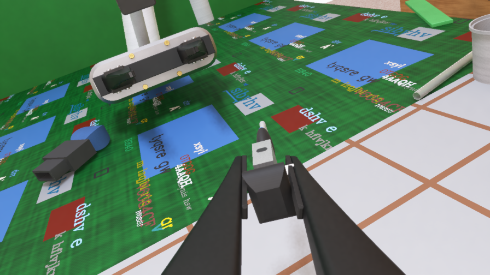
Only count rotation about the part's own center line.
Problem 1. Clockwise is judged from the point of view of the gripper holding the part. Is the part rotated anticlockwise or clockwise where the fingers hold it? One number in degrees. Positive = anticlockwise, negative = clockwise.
17
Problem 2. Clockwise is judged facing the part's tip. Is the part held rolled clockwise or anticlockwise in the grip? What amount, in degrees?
Clockwise, 17 degrees
